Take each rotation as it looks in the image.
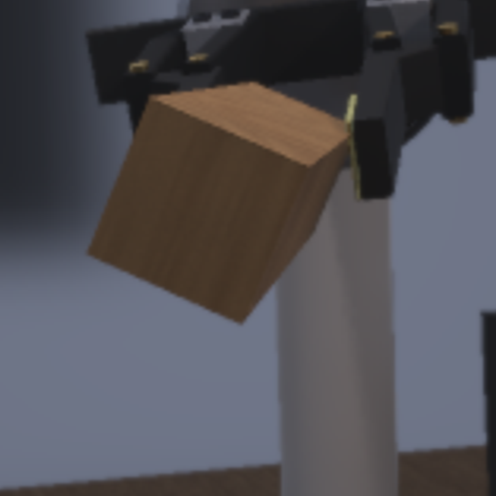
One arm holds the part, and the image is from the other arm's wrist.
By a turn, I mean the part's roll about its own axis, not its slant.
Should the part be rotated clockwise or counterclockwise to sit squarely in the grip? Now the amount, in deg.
counterclockwise, 30°

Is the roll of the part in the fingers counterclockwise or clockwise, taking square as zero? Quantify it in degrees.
clockwise, 30°
